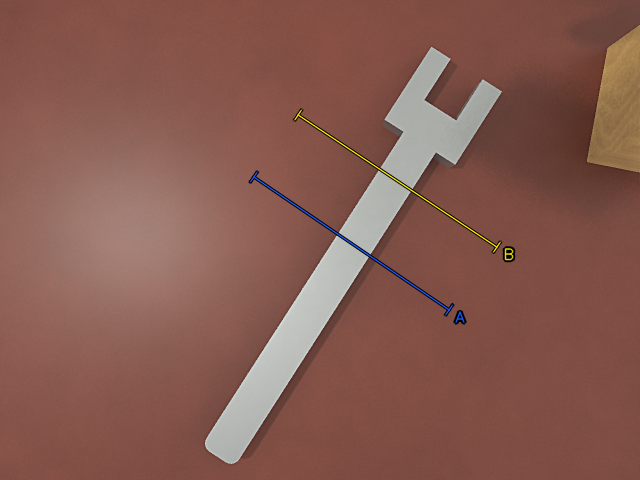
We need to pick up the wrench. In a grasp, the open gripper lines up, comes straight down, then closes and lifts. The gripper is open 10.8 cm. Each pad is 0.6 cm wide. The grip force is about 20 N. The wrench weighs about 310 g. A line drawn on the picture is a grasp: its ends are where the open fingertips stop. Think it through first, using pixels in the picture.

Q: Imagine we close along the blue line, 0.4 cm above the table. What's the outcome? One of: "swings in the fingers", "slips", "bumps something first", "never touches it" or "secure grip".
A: Open fingertips: (253, 177) and (449, 309)
Way in: clear.
The fingers overlap it by 0.6 cm from their tips.
Width at the pads: 1.6 cm
Once gripped, the pads press on it head-on.
Weight: about 310 g
Center of mass: (354, 242), 0.1 cm horizontally from the middle of where it's gripped
The pads can hold that.
Answer: secure grip
